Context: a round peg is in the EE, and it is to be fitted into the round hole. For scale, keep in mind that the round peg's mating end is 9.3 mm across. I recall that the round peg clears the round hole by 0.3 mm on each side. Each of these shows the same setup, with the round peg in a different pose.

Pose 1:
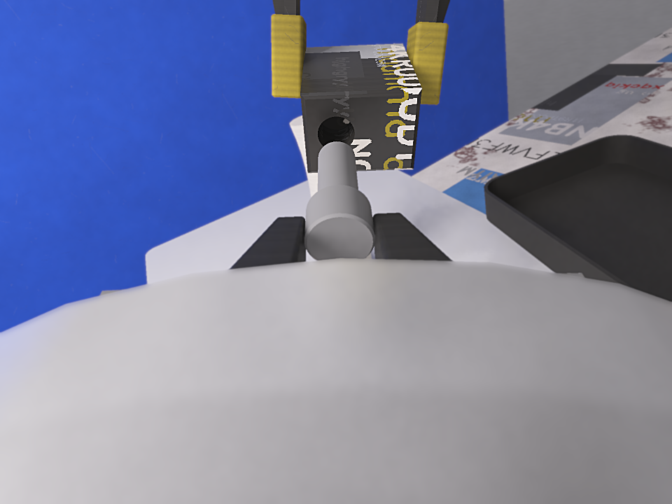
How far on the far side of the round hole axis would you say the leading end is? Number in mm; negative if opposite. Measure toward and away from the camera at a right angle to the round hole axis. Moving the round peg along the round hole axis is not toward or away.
1.4
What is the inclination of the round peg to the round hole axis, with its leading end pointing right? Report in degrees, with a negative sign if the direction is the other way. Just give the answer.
0.0
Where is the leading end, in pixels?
x=336, y=158
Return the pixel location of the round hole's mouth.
x=336, y=134
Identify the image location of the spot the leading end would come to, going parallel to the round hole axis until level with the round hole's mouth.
x=336, y=139
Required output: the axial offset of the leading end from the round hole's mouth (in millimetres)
10.2 mm

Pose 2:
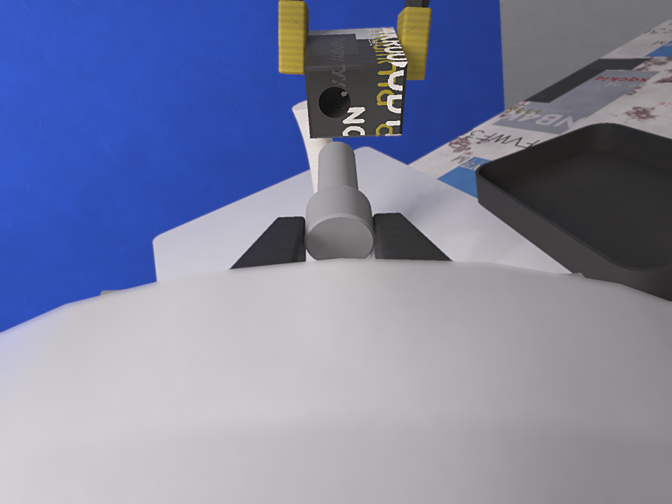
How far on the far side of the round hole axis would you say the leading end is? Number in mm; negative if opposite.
0.0
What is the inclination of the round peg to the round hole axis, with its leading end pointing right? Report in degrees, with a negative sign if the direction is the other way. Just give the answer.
0.0
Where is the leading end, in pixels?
x=336, y=158
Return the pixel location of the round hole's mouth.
x=334, y=102
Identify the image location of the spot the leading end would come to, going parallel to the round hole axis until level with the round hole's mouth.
x=334, y=102
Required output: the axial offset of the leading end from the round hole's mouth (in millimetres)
33.9 mm

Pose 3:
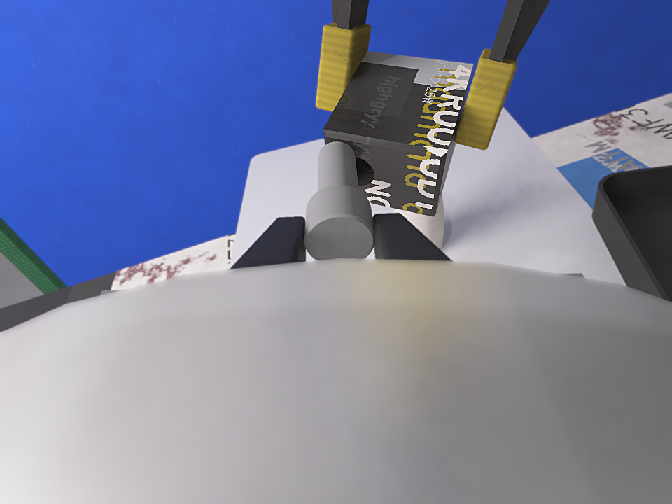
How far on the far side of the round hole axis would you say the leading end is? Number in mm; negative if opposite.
-3.3
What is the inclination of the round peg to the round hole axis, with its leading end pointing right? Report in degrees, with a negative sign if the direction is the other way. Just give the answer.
-14.9
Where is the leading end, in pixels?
x=336, y=158
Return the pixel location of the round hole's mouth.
x=356, y=171
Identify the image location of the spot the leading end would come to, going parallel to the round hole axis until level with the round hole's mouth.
x=339, y=153
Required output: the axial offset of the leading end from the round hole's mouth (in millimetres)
2.1 mm

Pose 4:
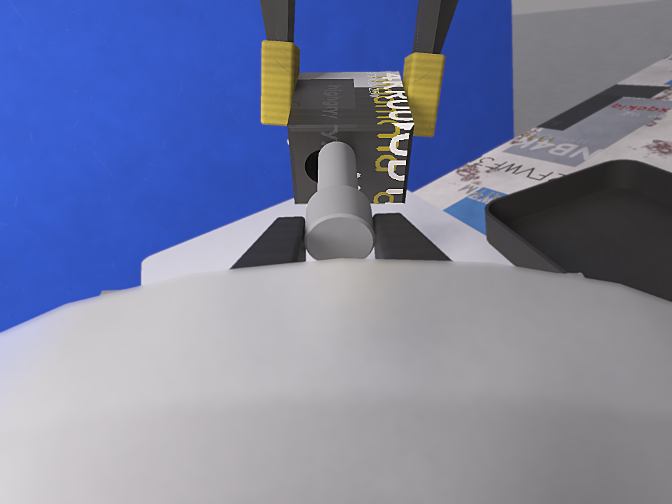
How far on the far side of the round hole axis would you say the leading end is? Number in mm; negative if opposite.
-2.8
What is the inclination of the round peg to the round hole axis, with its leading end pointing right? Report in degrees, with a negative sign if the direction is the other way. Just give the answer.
-1.6
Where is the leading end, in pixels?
x=336, y=158
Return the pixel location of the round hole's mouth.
x=324, y=167
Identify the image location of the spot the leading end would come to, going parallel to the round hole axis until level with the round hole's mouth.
x=336, y=157
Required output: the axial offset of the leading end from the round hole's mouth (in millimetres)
0.3 mm

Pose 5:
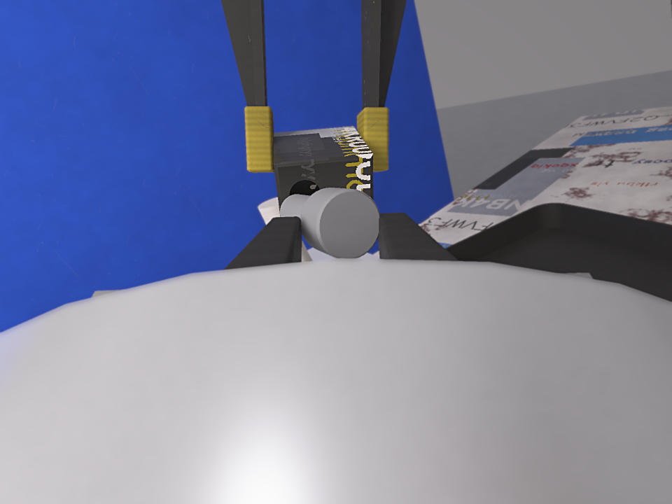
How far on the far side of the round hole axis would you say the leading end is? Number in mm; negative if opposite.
-4.8
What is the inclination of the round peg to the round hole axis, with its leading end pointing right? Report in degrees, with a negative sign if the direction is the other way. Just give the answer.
-18.3
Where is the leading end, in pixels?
x=297, y=212
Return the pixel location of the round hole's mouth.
x=305, y=195
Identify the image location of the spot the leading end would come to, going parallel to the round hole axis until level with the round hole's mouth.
x=293, y=182
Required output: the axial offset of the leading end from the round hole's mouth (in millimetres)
22.6 mm

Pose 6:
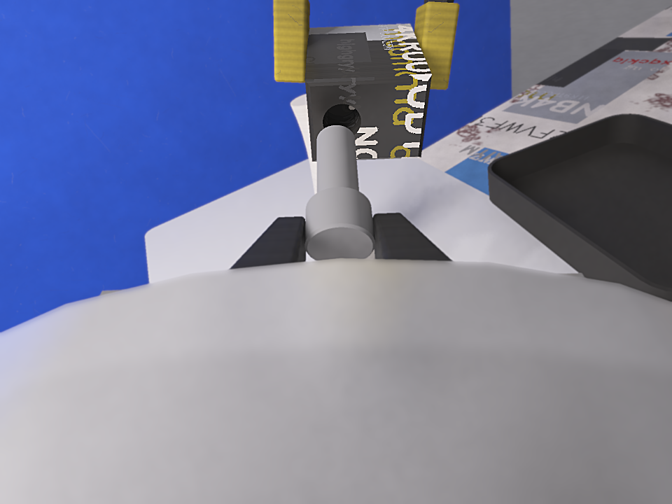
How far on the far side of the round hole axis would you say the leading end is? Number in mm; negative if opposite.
-0.1
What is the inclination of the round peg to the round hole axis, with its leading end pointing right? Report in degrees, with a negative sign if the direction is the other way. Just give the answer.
0.1
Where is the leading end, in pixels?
x=335, y=141
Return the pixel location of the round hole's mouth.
x=342, y=122
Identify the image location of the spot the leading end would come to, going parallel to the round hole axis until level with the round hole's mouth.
x=335, y=122
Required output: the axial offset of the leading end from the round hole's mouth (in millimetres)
9.3 mm

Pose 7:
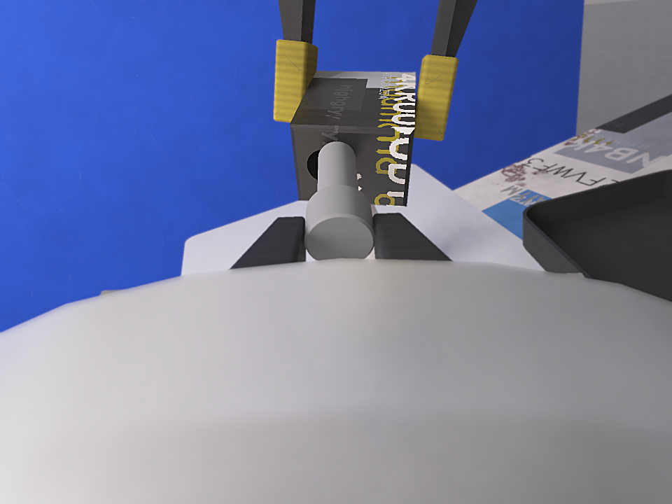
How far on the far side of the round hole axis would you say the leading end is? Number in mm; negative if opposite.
-4.4
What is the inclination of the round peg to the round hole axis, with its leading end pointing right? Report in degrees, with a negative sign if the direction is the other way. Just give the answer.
-8.7
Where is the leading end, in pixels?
x=336, y=158
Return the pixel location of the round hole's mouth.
x=325, y=166
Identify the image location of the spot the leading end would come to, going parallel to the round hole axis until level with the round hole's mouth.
x=337, y=154
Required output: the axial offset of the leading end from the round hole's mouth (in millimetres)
1.9 mm

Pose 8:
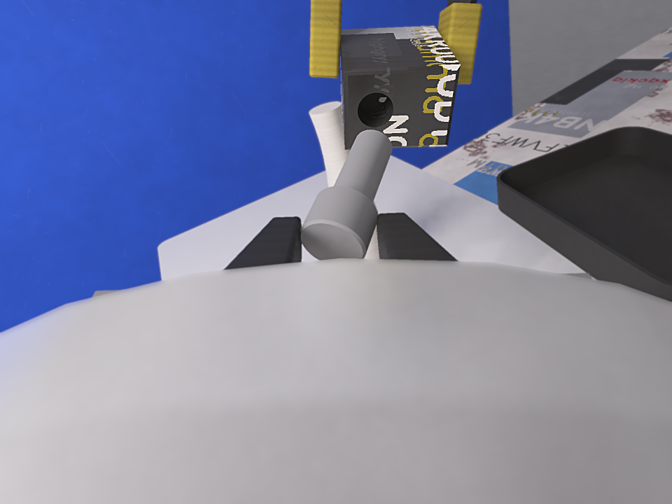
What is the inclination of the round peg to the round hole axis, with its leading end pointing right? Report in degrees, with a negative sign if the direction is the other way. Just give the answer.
20.7
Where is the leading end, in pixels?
x=373, y=146
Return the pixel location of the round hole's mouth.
x=375, y=110
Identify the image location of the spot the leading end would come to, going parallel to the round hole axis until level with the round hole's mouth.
x=367, y=111
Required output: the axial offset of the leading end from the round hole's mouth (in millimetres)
19.9 mm
